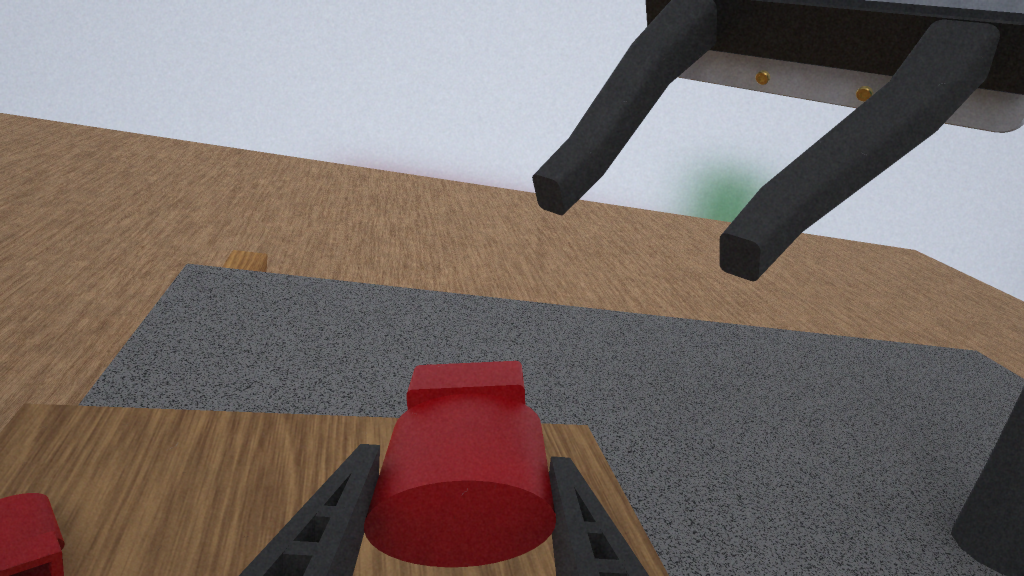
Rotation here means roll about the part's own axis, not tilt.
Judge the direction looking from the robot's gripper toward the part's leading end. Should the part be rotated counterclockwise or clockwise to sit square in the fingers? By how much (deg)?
Clockwise, 7.2°
